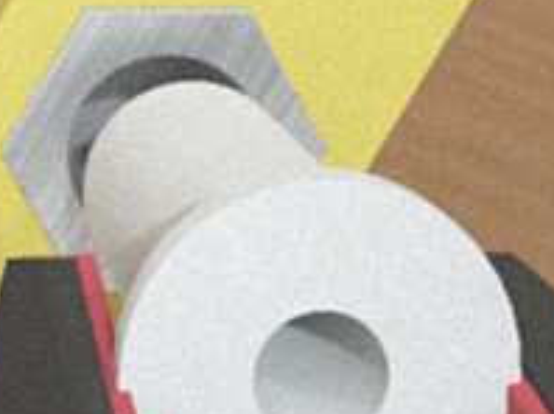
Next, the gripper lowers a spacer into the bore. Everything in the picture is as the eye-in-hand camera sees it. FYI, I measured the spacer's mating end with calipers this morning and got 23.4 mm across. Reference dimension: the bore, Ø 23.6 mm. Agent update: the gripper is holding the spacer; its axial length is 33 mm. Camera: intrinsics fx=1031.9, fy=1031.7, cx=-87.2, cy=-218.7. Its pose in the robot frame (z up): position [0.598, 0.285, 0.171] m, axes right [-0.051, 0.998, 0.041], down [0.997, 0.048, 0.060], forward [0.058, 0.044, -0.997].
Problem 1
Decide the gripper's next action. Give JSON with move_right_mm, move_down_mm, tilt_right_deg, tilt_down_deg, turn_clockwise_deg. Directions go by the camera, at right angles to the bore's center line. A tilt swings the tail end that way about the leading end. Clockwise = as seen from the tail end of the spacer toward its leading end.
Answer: {"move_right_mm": 0.0, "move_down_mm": 0.0, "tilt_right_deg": 0, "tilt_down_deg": 0, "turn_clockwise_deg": 0}

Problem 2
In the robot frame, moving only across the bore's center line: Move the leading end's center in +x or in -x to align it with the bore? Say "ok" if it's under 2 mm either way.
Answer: ok

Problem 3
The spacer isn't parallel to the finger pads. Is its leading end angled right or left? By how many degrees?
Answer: 0.0°

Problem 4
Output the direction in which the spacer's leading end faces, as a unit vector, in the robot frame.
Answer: [0.00, 0.00, -1.00]

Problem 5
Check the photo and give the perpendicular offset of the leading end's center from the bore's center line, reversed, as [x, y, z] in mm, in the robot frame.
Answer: [0.0, 0.0, 0.0]

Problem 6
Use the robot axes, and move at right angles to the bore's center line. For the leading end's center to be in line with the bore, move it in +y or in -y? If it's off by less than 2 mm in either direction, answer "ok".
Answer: ok
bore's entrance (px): [166, 152]
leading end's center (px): [189, 187]
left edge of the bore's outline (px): [67, 154]
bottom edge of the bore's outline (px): [164, 249]
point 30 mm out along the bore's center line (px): [262, 294]
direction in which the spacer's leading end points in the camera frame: [-0.04, -0.06, 1.00]
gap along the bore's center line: 9 mm
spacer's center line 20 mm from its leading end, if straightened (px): [258, 287]
